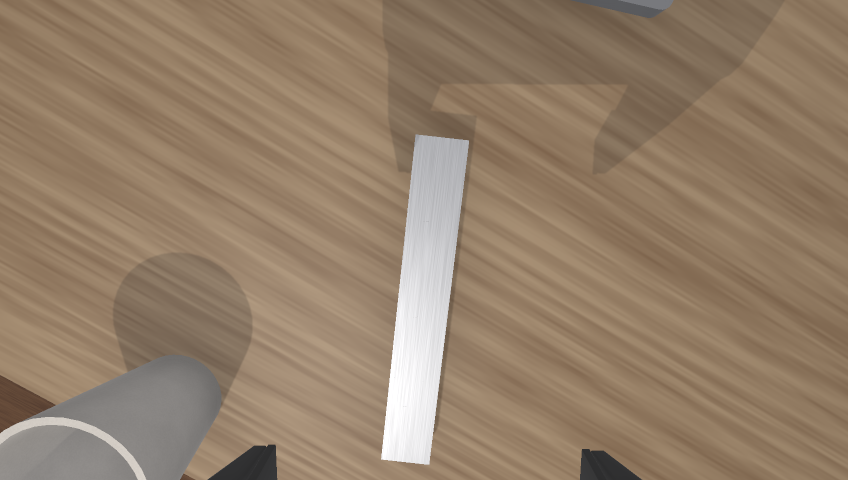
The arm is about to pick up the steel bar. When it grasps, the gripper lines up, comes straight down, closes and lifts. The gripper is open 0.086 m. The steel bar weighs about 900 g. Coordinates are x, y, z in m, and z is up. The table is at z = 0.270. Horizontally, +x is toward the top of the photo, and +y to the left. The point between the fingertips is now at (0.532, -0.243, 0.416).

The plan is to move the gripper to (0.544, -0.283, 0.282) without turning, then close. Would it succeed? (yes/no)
no

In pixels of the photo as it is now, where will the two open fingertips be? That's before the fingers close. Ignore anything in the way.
(424, 299) and (577, 300)

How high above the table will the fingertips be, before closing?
0.012 m

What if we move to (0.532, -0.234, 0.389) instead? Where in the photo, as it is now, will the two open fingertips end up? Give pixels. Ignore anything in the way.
(278, 418) and (529, 422)

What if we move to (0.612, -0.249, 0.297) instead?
(357, 179) and (525, 180)

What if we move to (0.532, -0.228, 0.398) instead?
(251, 432) and (516, 436)
